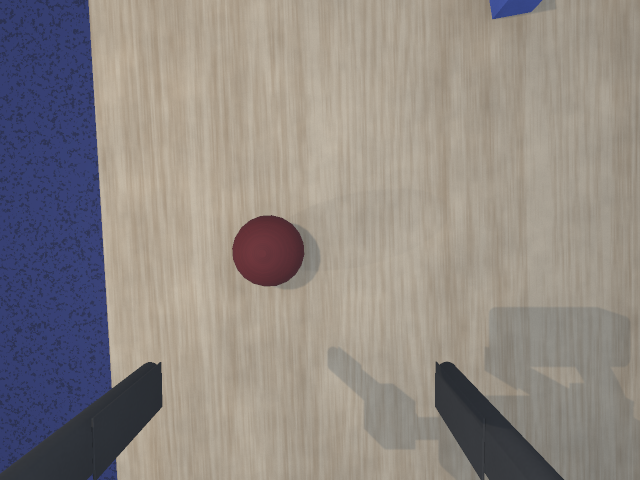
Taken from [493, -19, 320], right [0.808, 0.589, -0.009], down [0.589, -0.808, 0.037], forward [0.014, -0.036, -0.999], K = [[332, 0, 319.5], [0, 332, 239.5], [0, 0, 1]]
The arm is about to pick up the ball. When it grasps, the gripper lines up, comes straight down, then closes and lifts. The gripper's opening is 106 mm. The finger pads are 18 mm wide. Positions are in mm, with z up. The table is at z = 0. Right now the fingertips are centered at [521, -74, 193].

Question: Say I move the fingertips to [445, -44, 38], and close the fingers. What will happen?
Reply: It slips out as the fingers close.
